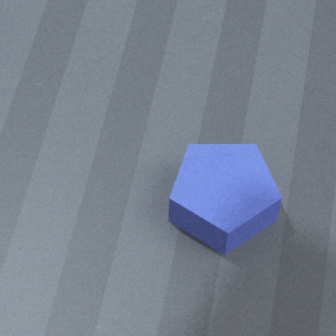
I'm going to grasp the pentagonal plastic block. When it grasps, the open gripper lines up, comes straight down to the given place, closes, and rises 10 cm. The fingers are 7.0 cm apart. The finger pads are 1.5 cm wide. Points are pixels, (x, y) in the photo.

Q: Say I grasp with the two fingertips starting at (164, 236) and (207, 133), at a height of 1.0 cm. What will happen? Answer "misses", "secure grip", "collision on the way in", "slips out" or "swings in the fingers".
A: secure grip
